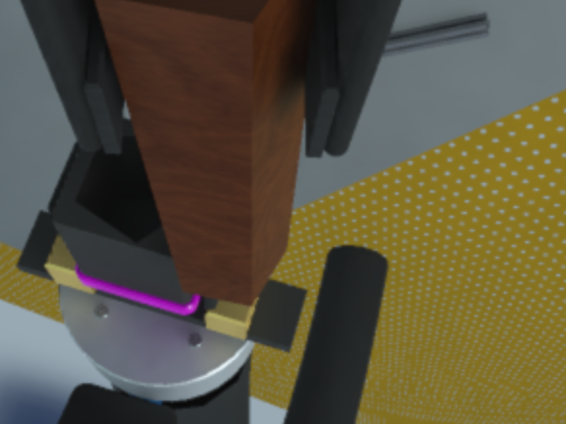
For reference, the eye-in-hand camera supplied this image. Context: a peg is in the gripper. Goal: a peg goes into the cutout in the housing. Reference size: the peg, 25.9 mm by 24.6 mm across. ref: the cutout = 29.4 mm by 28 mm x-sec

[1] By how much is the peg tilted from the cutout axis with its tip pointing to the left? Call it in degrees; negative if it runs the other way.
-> -2.9

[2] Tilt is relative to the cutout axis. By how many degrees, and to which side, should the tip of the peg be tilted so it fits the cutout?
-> 2.9° to the left

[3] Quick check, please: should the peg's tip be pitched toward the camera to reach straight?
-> No

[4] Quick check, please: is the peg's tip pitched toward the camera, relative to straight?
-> Yes

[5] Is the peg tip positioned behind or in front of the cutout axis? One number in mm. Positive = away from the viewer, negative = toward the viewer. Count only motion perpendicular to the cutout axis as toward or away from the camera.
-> -21

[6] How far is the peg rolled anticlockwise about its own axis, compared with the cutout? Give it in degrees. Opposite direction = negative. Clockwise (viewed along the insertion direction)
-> 22.0

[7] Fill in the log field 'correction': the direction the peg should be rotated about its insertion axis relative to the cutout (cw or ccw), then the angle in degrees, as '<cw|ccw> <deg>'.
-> cw 22.0

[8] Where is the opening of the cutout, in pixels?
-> [138, 182]

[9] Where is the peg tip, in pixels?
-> [228, 255]

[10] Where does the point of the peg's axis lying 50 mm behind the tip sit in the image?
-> [218, 137]

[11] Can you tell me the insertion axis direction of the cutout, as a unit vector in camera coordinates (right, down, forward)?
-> [-0.04, 0.29, 0.96]

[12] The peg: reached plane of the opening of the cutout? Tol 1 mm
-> yes

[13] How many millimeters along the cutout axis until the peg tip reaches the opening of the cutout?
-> 1 mm

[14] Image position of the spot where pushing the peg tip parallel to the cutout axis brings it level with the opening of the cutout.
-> [228, 256]

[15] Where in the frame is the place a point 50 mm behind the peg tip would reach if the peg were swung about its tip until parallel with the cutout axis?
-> [234, 143]
